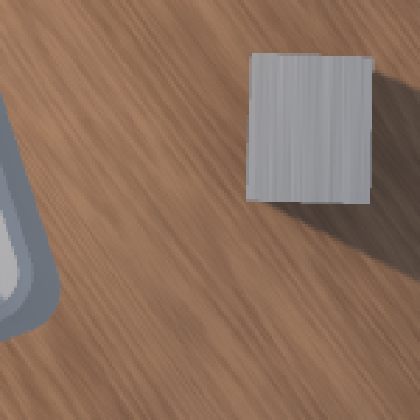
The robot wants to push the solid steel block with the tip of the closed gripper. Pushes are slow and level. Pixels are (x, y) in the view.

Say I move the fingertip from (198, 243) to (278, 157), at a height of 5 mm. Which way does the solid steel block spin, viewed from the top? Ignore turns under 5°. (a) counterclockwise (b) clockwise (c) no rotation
c
